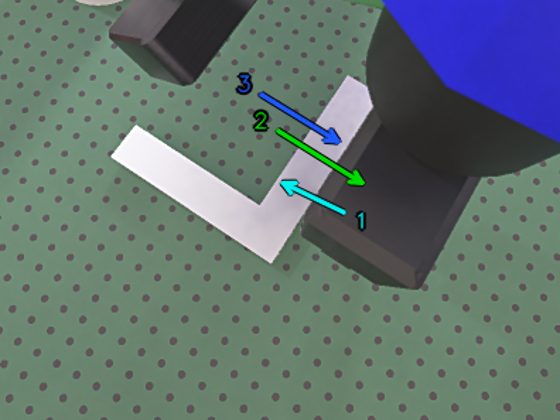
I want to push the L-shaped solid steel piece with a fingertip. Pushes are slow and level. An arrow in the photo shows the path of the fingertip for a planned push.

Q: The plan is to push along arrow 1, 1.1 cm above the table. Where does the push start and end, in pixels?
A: From (343, 212) to (283, 183)

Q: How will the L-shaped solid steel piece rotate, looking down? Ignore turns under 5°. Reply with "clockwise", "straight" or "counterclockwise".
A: straight
